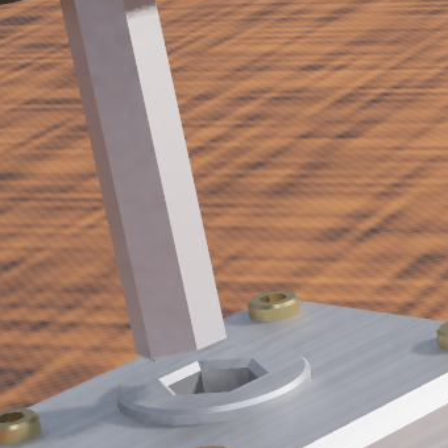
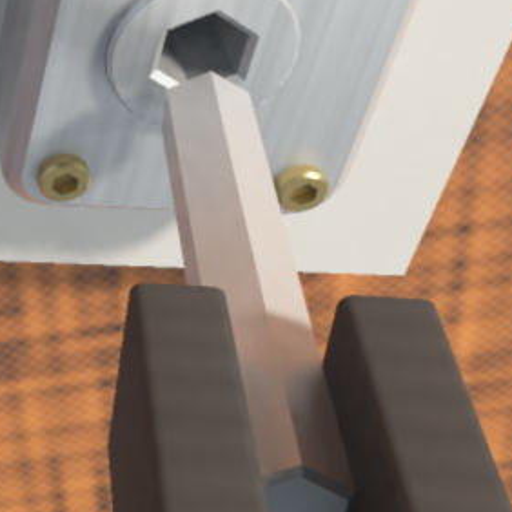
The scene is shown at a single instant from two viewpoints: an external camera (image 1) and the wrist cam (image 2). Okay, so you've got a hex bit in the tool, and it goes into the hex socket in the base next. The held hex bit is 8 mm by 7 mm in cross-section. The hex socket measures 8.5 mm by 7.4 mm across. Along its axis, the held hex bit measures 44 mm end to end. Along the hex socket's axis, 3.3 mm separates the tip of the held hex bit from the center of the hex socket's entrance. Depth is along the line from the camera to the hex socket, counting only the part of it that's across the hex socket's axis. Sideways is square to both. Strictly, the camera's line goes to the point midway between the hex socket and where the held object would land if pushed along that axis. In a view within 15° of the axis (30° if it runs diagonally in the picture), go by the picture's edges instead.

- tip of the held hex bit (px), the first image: [182, 351]
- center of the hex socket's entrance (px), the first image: [213, 376]
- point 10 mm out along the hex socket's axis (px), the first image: [197, 267]
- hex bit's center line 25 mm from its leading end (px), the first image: [121, 67]
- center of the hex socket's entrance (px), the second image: [204, 56]
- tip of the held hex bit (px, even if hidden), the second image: [203, 107]
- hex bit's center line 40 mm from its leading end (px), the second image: [281, 466]
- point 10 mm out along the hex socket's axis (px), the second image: [235, 128]
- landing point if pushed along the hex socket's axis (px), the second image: [194, 84]
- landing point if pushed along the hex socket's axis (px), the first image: [187, 387]
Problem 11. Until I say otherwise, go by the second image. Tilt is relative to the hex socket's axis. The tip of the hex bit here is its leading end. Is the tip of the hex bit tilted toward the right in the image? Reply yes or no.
yes
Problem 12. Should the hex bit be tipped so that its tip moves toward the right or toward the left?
Its tip should move toward the left.
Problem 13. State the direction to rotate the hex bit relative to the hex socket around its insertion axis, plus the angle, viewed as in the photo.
clockwise, 6°
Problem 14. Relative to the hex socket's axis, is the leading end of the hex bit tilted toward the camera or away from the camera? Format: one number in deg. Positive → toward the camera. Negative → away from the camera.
-7
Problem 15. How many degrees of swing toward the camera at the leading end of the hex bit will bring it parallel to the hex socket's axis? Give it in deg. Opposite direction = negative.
7
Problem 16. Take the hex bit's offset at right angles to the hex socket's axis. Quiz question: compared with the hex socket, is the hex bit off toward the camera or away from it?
Away from it
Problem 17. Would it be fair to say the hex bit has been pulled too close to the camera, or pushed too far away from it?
pushed
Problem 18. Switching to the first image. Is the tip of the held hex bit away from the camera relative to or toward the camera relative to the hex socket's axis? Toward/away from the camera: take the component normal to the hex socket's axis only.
toward
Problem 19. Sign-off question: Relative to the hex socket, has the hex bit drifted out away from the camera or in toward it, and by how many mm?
In toward the camera, 2.0 mm
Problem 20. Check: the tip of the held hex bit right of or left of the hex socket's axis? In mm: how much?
left, 2.3 mm
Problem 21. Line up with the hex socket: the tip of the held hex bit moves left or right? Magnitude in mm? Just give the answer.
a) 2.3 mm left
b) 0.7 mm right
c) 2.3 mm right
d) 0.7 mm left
c
